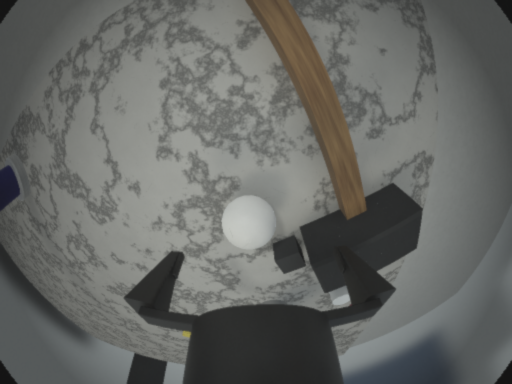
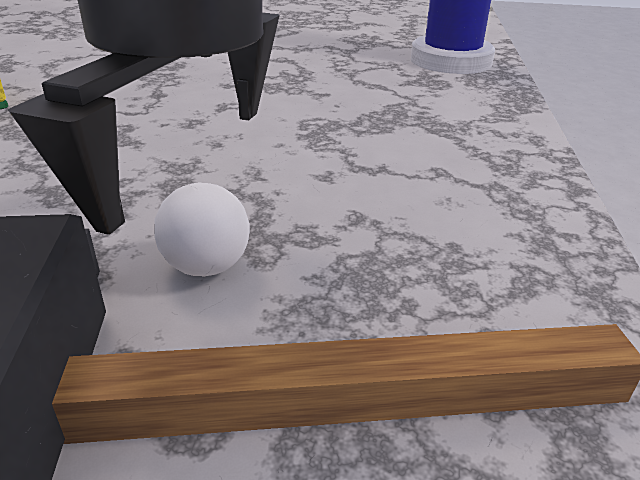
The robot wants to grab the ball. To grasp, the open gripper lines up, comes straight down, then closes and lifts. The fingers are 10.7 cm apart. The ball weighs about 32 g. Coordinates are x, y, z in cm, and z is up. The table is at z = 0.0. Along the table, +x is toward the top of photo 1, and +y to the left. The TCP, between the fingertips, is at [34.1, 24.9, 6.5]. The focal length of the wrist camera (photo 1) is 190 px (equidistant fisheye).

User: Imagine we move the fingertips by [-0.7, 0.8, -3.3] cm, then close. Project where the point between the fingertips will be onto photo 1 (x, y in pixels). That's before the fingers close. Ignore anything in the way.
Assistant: [247, 231]

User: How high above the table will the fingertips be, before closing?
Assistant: 3.2 cm

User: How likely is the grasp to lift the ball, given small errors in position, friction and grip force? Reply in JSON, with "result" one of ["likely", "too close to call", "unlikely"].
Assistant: {"result": "too close to call"}
